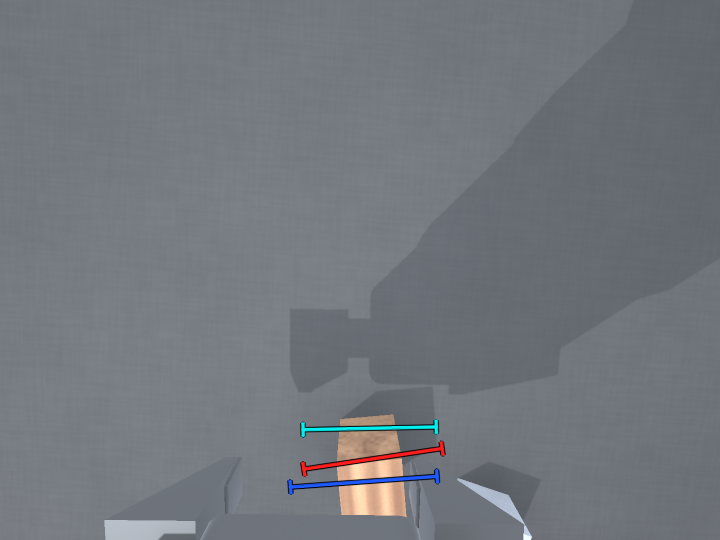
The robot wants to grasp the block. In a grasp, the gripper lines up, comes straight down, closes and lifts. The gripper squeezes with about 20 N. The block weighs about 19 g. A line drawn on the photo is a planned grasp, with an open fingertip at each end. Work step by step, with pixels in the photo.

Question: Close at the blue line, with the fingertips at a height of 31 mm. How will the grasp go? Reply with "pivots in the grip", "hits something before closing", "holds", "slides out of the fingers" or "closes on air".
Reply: Open fingertips: (290, 487) and (437, 476)
Way in: clear.
The fingers overlap it by 9 mm from their tips.
Width at the pads: 27 mm
Once gripped, the pads press on it head-on.
Weight: about 19 g
Center of mass: (370, 466), 0 mm horizontally from the middle of where it's gripped
The pads can hold that.
Answer: holds
